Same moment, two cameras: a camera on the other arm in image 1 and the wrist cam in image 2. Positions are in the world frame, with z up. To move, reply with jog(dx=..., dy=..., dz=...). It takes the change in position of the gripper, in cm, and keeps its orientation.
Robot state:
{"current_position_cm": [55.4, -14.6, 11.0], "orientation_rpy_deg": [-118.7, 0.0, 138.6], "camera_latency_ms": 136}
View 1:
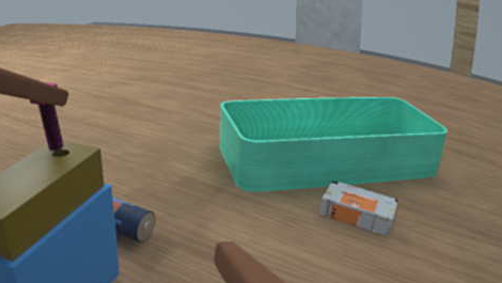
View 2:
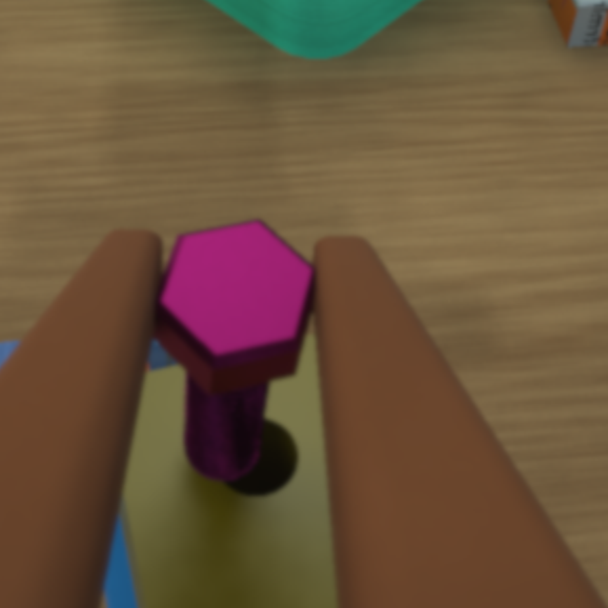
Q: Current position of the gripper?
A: [55.4, -14.6, 11.0]

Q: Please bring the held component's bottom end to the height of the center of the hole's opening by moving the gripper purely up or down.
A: jog(dx=0.0, dy=0.0, dz=-0.2)
